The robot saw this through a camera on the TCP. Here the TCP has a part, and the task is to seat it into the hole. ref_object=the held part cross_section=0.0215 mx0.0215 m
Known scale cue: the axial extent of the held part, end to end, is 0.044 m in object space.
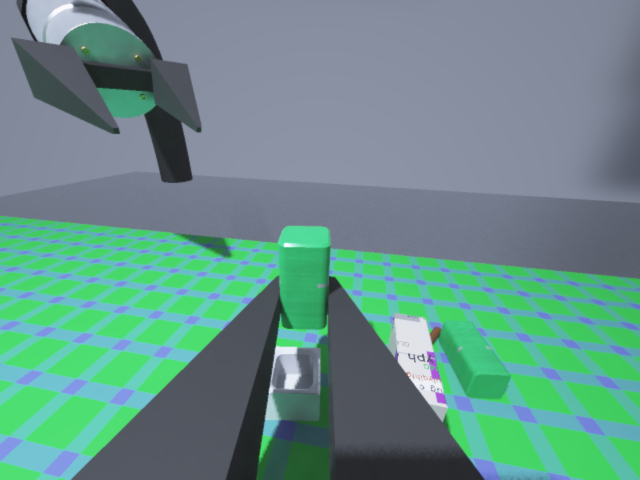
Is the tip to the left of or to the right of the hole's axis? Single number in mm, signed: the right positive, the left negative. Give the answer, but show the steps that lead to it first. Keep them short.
Tip at (304, 315), hole at (293, 367)
Gap along the axis ≈ 36.9 mm
Pushed straight in, it lands at (304, 367)
Its miss has a component of 11.0 px to the right
Scale that way ≈ 1.8 px/mm
Offset = 11.0 / 1.8 = 6.1 mm
So: +6.1

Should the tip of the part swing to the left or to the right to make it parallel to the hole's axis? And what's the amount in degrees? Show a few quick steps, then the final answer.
Tip at (304, 315)
30 mm back along its center line: (305, 262)
If it were straight, that would be at (305, 262)
The difference has a component of 0.0 px to the left
At about 2.22 px/mm, that's 0.0 / 2.22 = 0.0 mm
Its upper end leans asin(0.0 / 30) = 0° that way
So: 0 degrees
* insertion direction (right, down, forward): [-0.03, 0.91, 0.40]
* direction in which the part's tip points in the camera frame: [-0.03, 0.91, 0.40]
